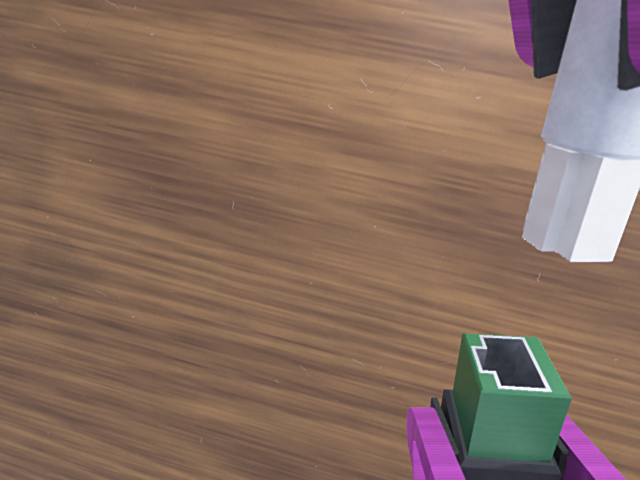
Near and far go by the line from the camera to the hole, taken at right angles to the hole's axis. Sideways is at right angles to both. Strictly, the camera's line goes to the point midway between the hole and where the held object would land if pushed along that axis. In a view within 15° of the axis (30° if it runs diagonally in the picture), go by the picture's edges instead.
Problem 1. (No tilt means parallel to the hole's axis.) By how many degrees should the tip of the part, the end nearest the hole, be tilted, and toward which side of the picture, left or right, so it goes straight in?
2° to the right
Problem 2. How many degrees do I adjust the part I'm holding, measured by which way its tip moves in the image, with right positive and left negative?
2°
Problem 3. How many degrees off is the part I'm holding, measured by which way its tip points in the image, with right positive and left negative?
-2°
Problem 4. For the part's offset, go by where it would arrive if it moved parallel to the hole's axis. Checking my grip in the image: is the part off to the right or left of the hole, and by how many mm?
Right, 3.1 mm
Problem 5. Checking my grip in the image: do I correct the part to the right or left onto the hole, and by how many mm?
Left, 3.1 mm
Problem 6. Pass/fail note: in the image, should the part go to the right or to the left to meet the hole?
To the left
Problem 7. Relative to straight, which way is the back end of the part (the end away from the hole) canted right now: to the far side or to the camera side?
Far side
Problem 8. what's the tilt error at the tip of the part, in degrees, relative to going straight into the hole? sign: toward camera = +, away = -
+5°
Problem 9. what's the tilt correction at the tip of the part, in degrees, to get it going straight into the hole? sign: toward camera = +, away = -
-5°
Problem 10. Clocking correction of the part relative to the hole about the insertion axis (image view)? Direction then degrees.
CW 13 deg
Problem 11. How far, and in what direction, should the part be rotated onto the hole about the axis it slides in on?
13 degrees clockwise
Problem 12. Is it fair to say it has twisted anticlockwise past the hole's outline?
Yes
